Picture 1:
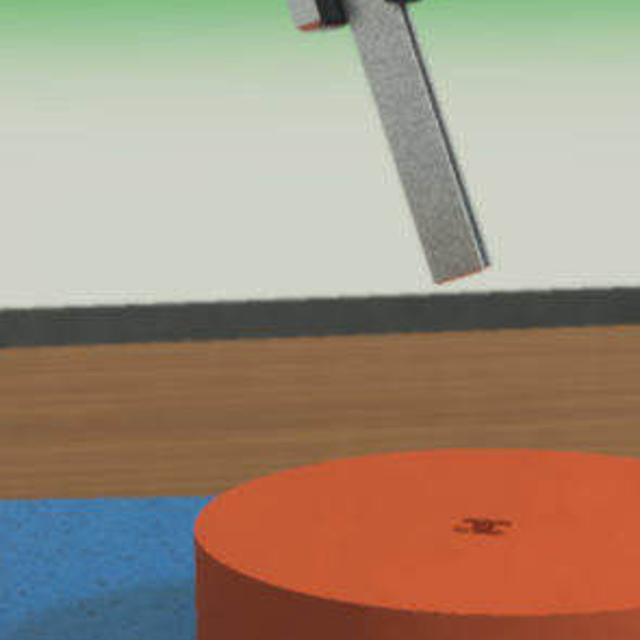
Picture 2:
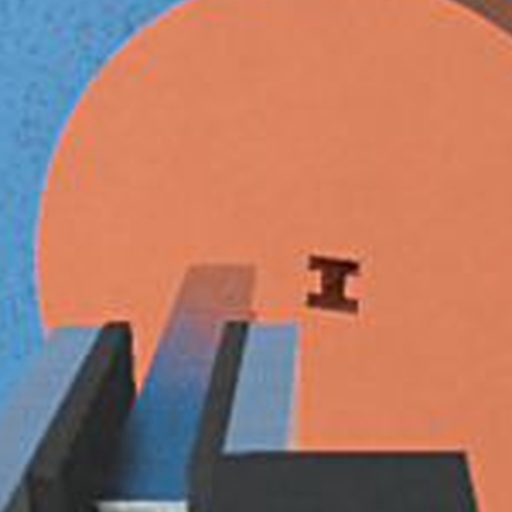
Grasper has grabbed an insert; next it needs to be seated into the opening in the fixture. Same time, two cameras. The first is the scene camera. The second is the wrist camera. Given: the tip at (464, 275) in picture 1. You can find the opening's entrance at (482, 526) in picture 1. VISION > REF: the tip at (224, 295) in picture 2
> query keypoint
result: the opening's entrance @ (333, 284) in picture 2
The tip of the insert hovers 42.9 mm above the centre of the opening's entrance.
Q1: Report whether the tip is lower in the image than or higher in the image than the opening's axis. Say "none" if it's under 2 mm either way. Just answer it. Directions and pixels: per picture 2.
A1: Higher
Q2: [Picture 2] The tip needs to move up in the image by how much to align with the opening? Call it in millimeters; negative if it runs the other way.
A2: -9
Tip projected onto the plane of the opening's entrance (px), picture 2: (337, 226)
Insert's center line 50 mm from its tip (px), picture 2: (176, 462)
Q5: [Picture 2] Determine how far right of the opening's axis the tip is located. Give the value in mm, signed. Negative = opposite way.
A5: 1
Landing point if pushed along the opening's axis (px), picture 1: (466, 541)
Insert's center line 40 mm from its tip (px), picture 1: (385, 34)
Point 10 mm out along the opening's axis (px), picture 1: (481, 466)
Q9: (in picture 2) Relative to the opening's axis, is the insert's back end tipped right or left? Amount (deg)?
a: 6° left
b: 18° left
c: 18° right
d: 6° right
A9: c
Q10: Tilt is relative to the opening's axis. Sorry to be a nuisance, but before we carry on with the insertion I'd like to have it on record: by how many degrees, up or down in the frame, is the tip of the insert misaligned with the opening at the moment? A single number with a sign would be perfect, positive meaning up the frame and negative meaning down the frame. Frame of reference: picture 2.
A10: +2°
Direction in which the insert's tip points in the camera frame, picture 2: [-0.02, -0.38, 0.93]
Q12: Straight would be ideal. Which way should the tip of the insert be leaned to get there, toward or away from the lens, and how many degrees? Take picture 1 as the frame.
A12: Away from the lens, 6°
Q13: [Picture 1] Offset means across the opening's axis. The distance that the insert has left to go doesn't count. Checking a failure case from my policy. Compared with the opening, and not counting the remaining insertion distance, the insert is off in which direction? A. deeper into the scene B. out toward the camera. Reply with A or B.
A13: B
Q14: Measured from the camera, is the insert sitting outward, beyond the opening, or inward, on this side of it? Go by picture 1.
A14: Inward
